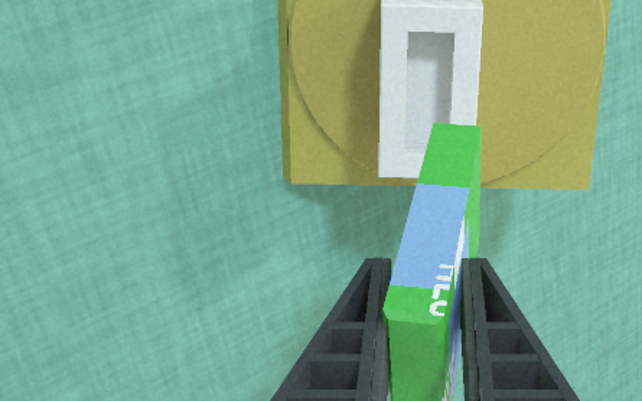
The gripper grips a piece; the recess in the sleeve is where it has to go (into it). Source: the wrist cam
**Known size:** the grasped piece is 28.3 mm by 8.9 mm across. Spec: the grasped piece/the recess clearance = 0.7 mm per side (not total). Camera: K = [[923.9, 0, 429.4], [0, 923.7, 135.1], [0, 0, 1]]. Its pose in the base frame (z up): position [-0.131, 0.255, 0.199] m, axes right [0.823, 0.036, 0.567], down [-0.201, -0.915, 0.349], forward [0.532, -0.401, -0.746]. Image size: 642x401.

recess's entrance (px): (428, 95)
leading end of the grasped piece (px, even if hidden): (457, 181)
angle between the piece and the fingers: 16 degrees
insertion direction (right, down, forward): [-0.02, -0.40, 0.92]
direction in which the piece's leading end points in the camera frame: [0.16, -0.58, 0.80]
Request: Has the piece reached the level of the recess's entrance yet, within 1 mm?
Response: no
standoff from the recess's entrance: 31.9 mm
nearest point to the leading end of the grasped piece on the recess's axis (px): (432, 156)
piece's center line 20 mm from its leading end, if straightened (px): (463, 233)
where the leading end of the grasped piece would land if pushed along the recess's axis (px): (450, 118)
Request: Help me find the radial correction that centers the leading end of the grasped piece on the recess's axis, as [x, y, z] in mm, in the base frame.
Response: [-4.3, 5.2, -2.8]
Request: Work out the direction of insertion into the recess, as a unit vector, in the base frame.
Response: [0.55, 0.00, -0.84]
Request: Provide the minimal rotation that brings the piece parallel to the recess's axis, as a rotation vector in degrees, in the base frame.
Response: [-10, 10, -7]
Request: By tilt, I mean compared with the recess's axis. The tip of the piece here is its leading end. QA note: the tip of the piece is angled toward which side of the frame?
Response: Right
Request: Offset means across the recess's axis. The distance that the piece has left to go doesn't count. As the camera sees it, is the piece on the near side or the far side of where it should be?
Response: the far side
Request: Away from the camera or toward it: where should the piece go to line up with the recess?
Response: Toward it
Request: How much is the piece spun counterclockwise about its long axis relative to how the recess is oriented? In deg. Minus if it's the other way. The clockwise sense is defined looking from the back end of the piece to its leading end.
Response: 2
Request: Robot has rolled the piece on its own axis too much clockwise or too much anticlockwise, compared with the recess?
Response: anticlockwise
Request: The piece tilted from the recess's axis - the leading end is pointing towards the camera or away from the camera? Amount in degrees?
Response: 11 degrees towards
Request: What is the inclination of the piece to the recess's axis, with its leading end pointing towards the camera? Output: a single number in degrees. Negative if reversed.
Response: 11
